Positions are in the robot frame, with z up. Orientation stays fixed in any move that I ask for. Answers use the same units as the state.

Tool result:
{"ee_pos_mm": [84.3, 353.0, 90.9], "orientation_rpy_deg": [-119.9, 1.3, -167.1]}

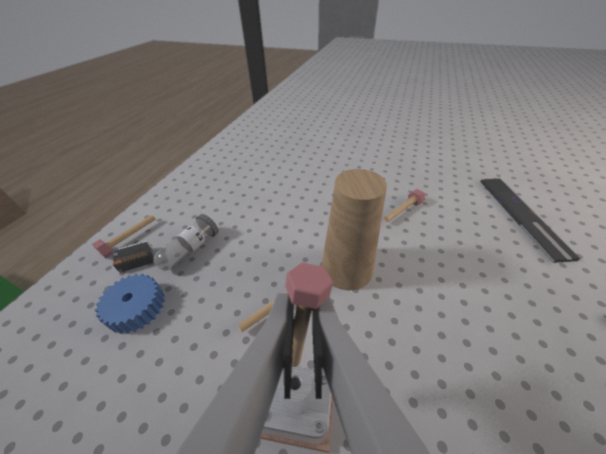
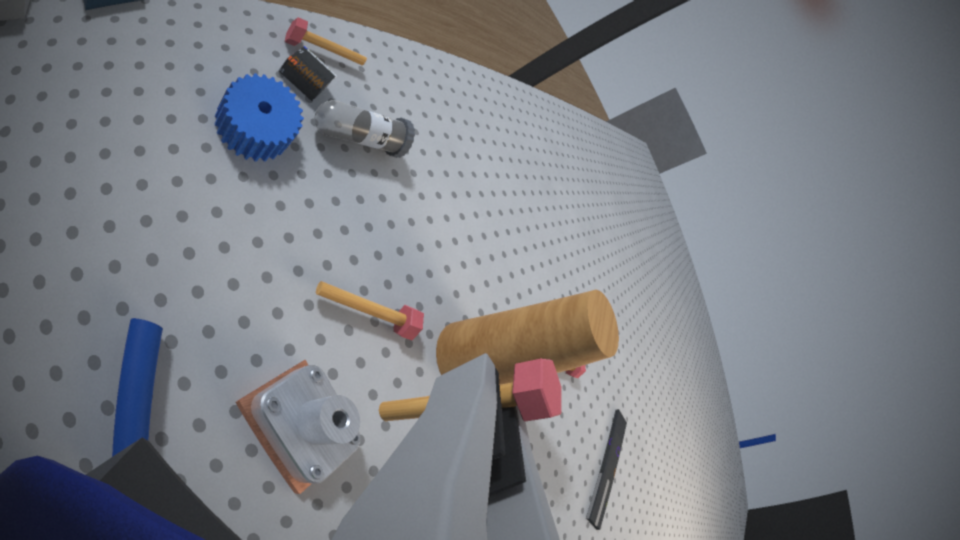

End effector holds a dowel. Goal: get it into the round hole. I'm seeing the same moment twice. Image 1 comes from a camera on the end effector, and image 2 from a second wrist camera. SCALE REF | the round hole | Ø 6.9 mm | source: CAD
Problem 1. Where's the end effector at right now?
[84.3, 353.0, 90.9]
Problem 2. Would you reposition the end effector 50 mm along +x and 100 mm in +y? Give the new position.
[134.3, 453.0, 90.9]
